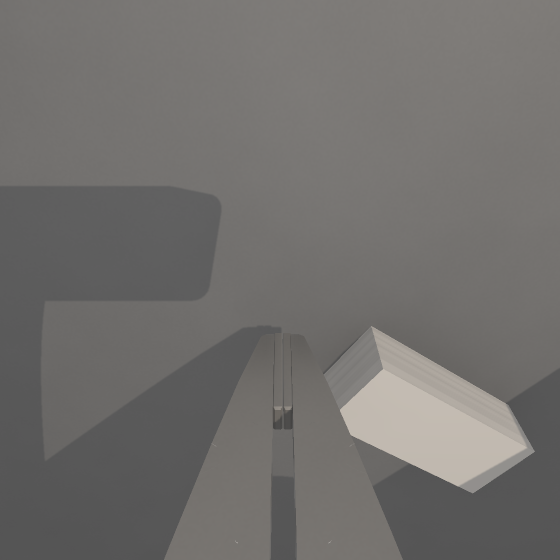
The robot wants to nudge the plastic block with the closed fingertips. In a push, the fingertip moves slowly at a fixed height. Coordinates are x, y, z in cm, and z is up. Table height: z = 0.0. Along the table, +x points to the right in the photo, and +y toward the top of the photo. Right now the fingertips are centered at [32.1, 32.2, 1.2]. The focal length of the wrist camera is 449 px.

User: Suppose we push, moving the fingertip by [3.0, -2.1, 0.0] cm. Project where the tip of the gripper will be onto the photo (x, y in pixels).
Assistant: [383, 396]

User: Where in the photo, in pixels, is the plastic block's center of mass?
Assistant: [424, 413]

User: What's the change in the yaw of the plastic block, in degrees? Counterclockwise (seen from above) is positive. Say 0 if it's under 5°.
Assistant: 0
